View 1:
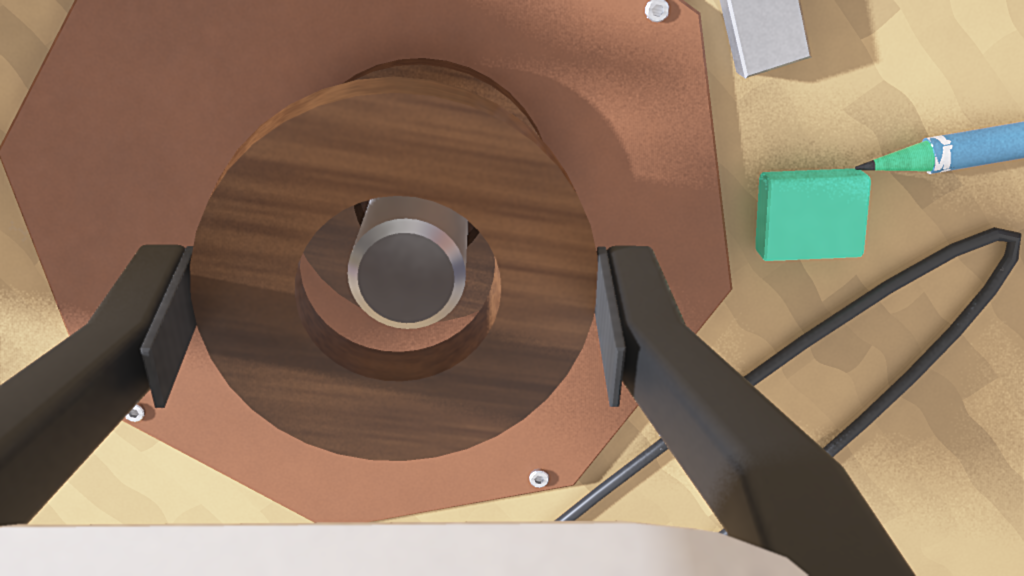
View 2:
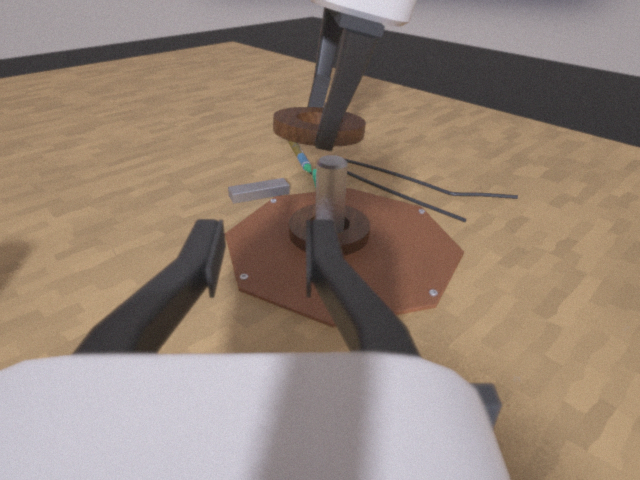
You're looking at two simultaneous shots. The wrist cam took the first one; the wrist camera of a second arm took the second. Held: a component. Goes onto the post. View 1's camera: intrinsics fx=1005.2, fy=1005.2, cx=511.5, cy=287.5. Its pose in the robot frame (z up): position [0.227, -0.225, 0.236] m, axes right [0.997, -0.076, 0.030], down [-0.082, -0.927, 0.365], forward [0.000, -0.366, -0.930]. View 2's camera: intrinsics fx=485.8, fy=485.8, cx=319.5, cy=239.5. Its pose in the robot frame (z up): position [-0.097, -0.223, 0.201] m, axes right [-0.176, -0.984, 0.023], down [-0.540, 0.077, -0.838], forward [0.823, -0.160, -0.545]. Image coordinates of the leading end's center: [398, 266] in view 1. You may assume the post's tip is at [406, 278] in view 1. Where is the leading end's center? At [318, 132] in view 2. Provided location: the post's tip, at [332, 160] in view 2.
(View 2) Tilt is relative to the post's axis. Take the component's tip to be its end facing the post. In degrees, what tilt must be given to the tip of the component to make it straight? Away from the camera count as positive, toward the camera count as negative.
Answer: +5°
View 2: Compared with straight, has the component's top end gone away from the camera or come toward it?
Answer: Away
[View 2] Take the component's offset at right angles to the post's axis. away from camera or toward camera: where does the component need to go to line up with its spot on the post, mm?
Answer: away from camera, 0.7 mm
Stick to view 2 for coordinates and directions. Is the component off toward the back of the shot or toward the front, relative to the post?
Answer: Toward the front
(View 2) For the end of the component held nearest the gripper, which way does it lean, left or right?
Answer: right
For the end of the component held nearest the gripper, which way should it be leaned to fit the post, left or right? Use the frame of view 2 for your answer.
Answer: left
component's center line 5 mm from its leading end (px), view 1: [398, 279]
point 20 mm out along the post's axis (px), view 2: [333, 132]
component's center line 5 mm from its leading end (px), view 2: [319, 125]
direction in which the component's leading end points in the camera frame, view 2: [-0.08, 0.88, 0.47]
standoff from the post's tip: 20.0 mm
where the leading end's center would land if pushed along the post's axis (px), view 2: [318, 160]
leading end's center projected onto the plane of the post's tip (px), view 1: [407, 227]
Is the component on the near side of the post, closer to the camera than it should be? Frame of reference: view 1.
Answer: Yes
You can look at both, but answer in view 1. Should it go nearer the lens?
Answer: No
